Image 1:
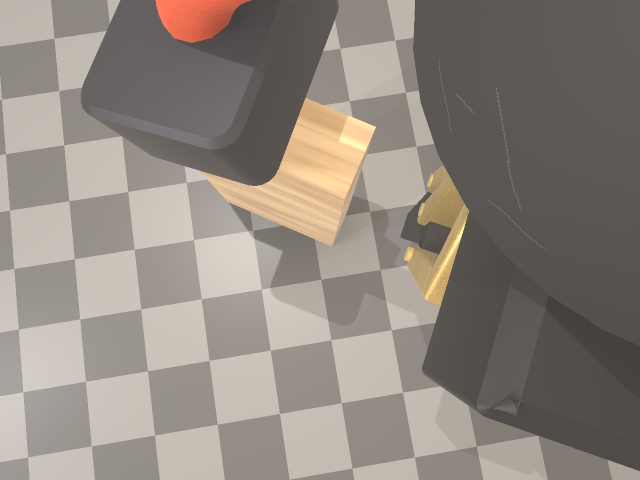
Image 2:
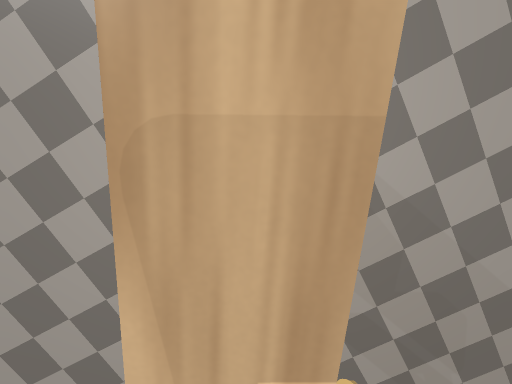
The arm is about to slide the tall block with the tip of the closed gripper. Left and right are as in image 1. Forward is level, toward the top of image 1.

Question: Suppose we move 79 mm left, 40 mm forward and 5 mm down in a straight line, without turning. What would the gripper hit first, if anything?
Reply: The tall block
